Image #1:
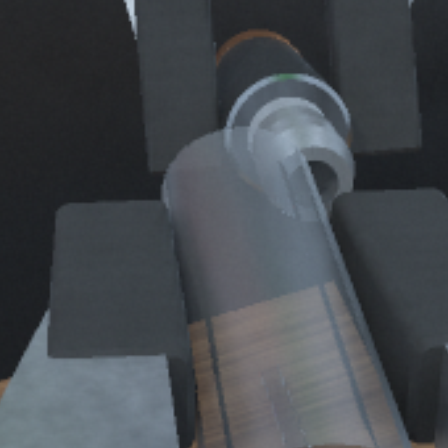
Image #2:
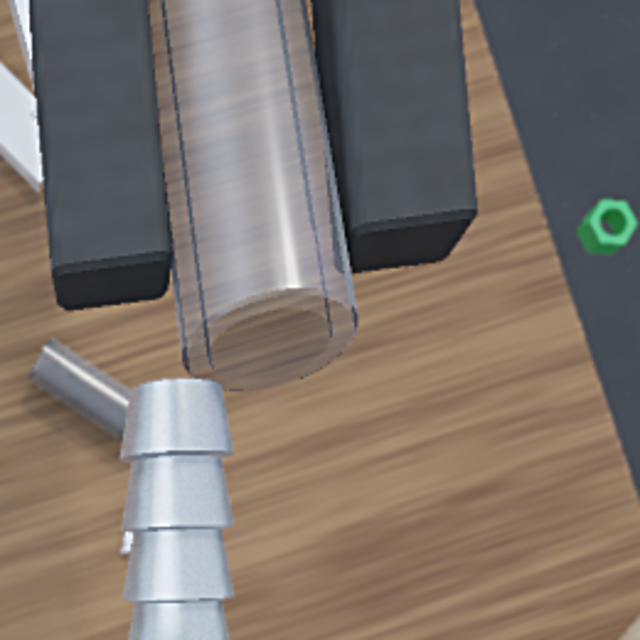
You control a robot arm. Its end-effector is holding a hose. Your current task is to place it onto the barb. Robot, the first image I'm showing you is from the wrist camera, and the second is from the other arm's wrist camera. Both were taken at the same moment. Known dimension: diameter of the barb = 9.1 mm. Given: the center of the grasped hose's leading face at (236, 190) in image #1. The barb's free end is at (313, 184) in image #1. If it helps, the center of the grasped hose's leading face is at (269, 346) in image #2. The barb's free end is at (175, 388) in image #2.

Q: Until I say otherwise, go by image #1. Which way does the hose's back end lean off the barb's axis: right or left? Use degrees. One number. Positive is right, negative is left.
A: 6
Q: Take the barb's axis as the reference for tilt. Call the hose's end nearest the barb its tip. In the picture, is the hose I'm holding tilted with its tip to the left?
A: Yes
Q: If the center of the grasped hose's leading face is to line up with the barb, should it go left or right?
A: Right
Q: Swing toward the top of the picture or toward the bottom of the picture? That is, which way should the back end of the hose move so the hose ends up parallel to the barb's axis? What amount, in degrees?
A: Up, 19 degrees
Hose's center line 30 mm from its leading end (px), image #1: (298, 441)
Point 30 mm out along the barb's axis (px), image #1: (372, 296)
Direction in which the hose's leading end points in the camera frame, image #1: [-0.03, -0.56, 0.83]
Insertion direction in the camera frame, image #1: [0.07, -0.26, 0.96]
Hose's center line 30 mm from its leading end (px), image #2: (222, 23)
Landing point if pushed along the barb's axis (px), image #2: (268, 383)
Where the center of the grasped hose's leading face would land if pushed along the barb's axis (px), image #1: (234, 182)
